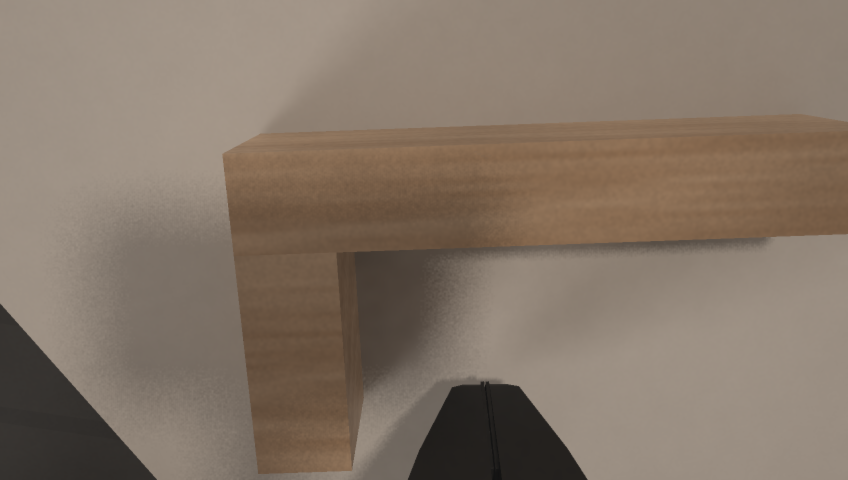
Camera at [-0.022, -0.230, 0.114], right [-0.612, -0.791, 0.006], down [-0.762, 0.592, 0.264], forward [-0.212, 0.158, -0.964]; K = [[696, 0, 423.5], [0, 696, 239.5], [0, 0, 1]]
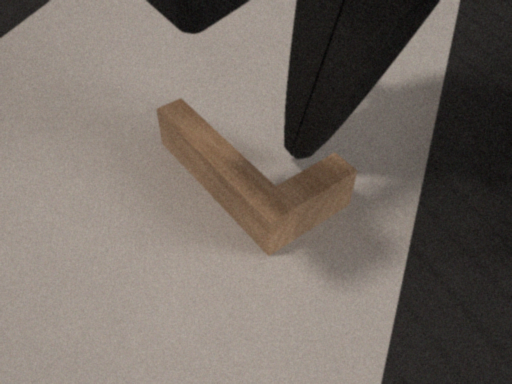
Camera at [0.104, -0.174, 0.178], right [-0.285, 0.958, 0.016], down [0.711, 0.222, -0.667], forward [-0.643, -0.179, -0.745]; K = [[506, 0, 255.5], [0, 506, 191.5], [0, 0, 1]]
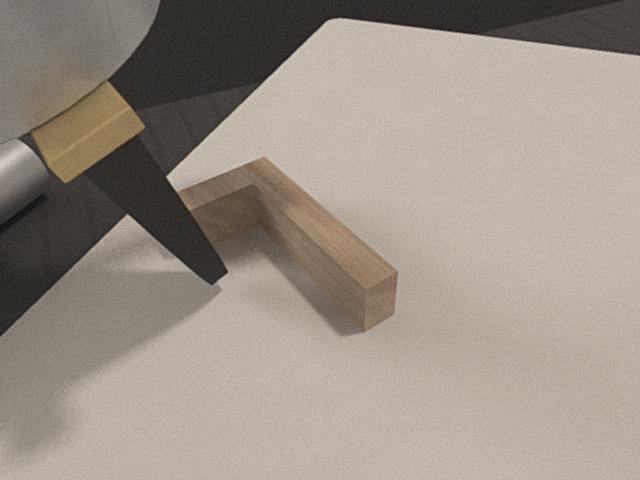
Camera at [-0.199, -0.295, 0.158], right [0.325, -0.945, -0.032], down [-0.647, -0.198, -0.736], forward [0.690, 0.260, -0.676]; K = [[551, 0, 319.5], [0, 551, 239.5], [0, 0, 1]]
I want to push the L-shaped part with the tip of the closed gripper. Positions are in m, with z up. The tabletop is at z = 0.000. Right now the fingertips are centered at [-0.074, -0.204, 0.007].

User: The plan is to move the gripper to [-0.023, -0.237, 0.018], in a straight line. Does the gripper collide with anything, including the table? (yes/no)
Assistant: yes
